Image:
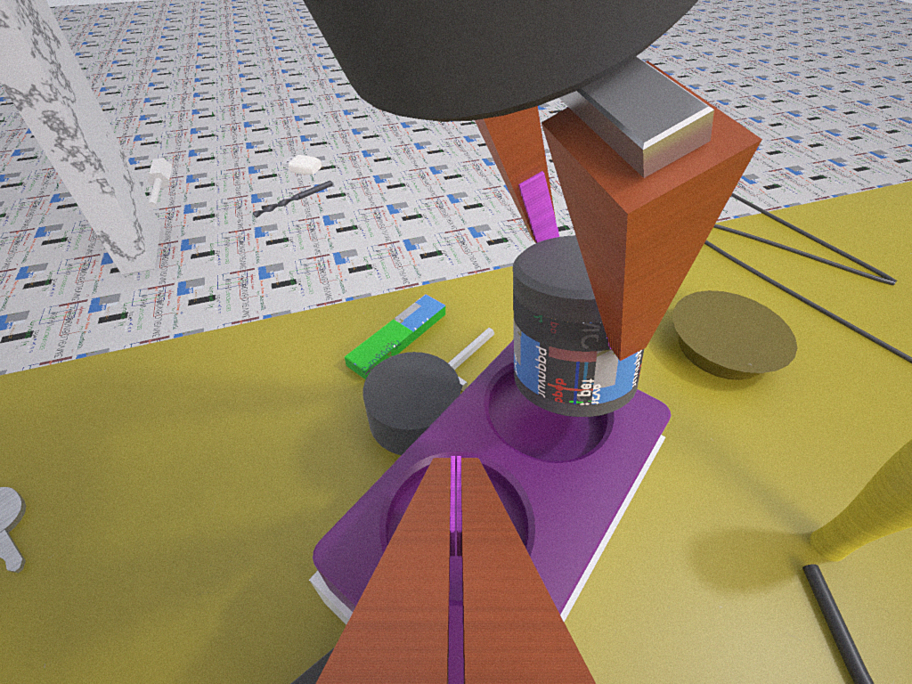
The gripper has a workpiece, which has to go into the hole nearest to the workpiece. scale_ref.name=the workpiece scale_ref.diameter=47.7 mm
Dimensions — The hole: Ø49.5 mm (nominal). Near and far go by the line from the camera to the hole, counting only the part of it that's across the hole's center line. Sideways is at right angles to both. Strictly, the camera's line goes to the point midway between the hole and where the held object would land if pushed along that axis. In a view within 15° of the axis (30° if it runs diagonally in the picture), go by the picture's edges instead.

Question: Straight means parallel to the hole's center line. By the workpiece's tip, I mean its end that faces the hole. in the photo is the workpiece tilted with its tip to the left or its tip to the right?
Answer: right
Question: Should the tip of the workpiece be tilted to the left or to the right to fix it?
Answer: The tip should be tilted to the left.
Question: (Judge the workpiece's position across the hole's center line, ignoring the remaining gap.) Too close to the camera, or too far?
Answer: Too far.
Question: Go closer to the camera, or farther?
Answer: Closer.
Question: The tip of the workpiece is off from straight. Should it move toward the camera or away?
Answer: away
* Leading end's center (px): (574, 379)
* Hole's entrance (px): (548, 405)
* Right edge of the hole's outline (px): (608, 422)
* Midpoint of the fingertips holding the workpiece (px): (582, 288)
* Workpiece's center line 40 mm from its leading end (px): (580, 290)
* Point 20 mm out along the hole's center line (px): (555, 374)
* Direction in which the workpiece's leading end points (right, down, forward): [0.08, 0.82, 0.56]
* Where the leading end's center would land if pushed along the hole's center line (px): (568, 398)
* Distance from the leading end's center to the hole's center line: 9.6 mm
